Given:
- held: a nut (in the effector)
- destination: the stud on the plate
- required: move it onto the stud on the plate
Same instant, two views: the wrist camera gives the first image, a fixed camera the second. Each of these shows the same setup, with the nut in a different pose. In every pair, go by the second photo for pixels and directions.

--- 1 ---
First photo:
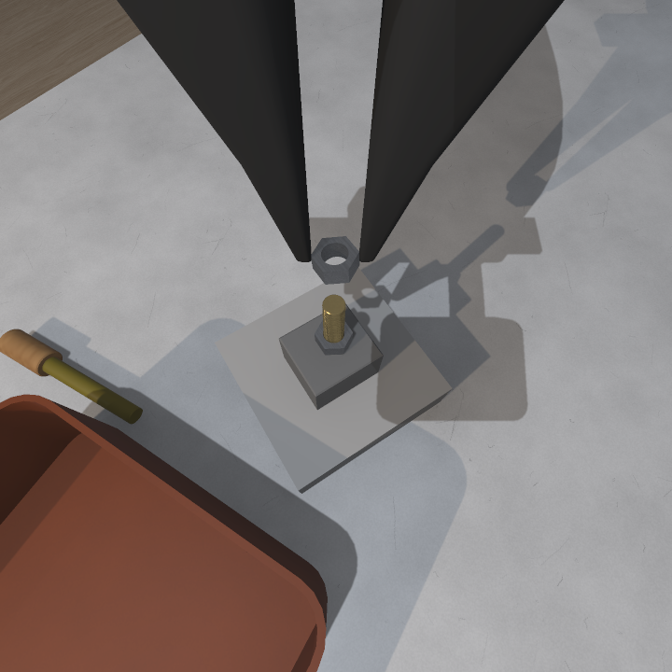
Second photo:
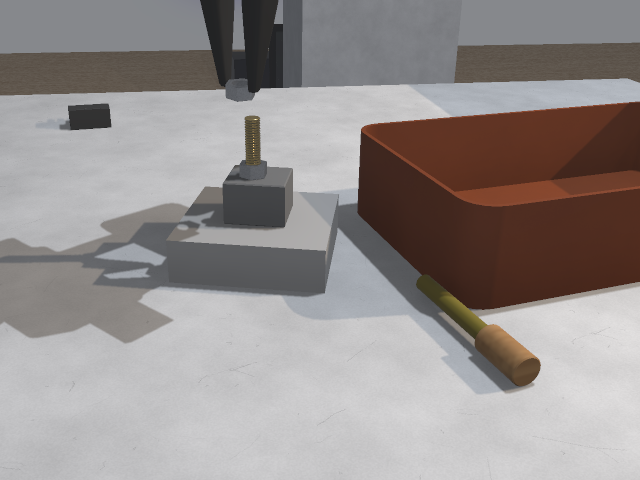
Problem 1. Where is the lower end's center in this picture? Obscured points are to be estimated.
(240, 96)

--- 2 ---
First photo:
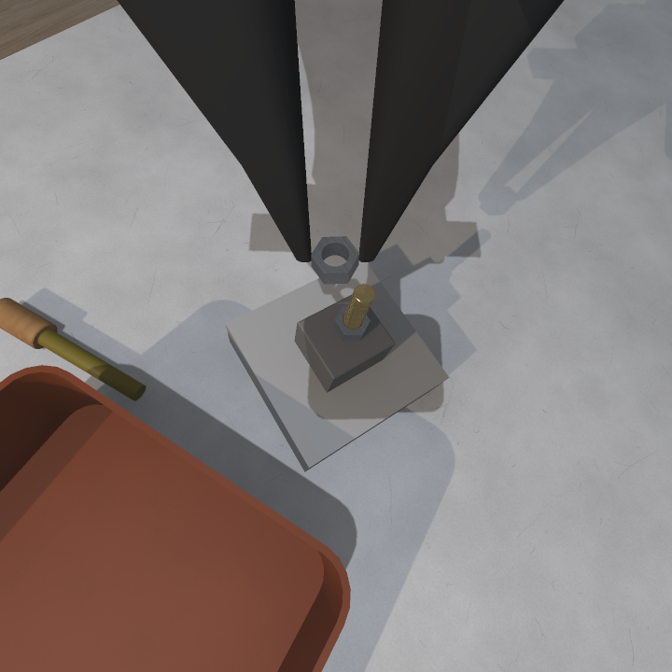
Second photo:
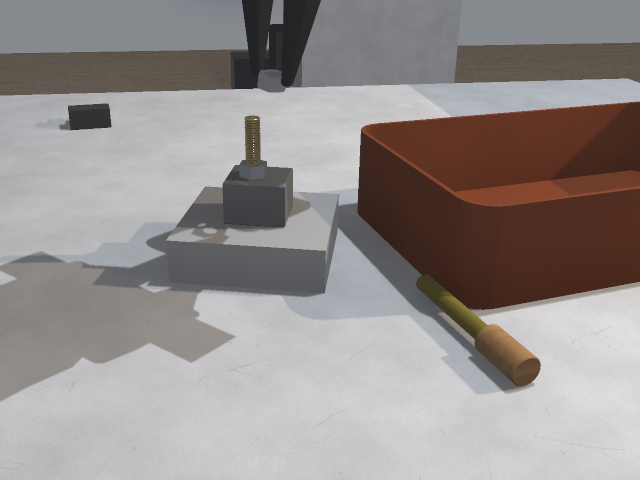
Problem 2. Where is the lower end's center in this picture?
(272, 87)

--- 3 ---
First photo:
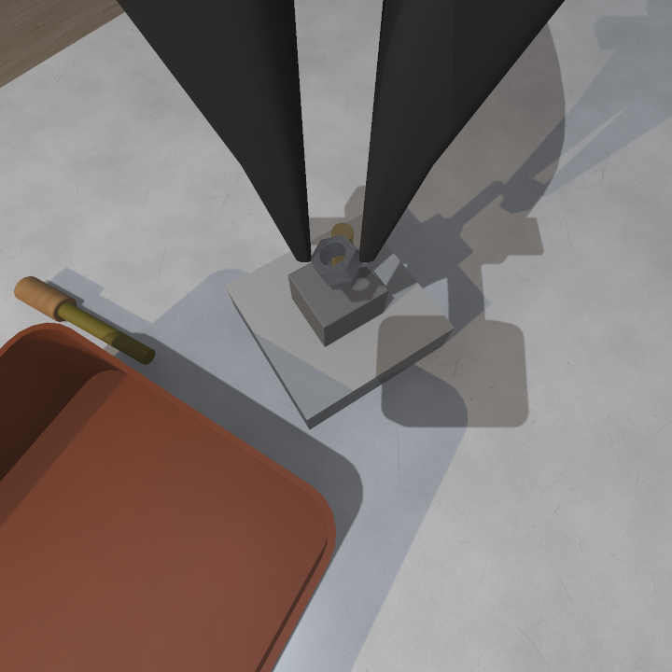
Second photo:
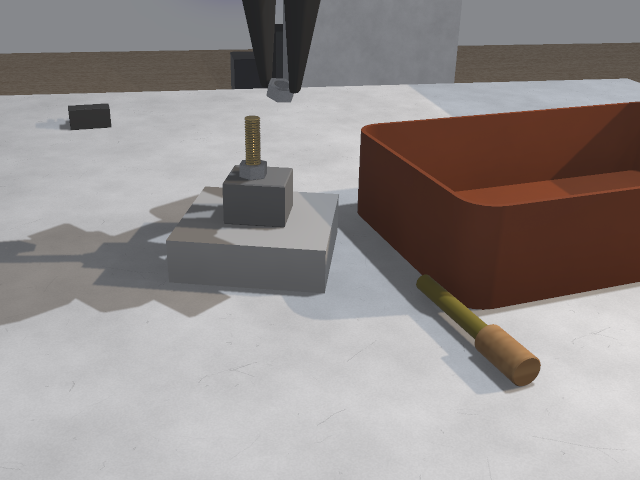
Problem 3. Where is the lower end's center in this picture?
(279, 96)

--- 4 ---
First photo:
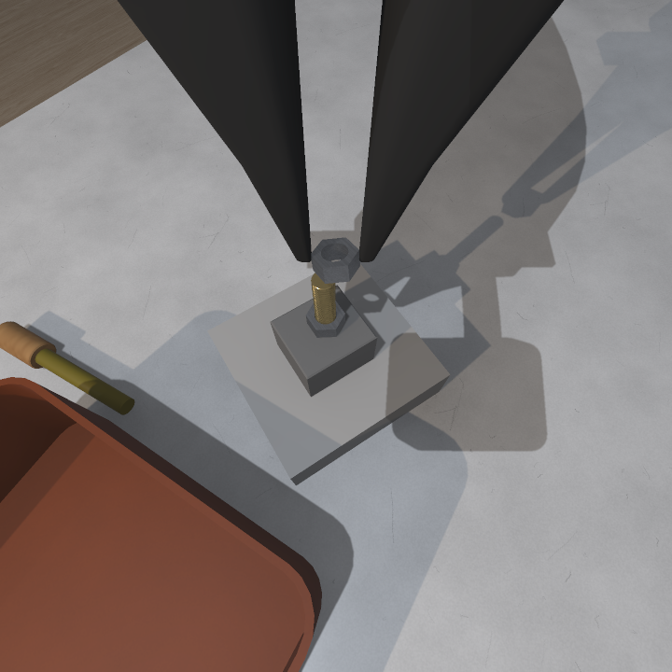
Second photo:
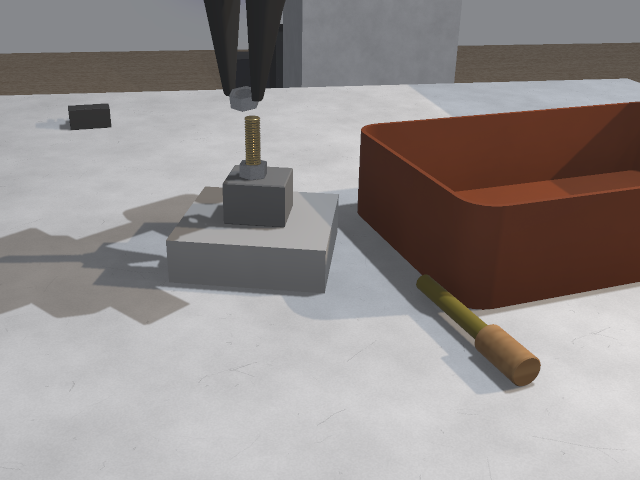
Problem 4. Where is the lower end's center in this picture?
(245, 105)
